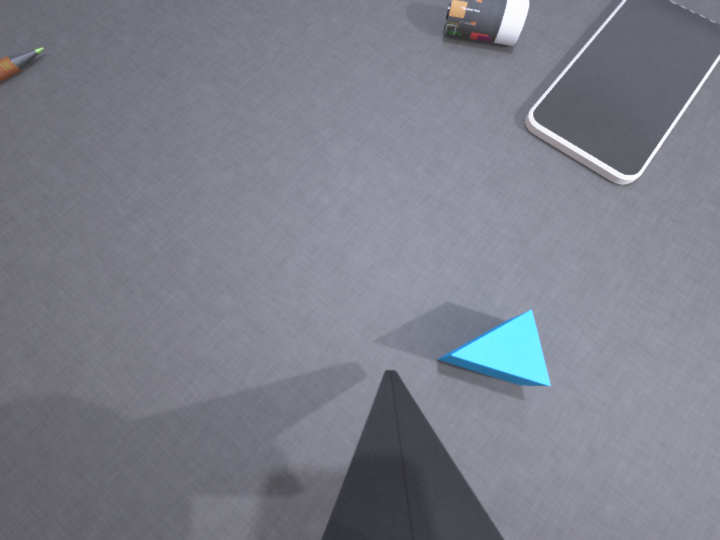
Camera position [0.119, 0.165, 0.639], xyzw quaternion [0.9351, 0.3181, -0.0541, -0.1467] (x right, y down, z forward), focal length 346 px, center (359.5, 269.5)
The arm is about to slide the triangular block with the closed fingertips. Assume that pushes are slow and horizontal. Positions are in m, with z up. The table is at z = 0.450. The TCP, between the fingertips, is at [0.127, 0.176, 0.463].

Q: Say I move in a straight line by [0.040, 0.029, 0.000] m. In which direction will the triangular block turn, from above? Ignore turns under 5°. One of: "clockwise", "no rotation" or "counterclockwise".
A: no rotation
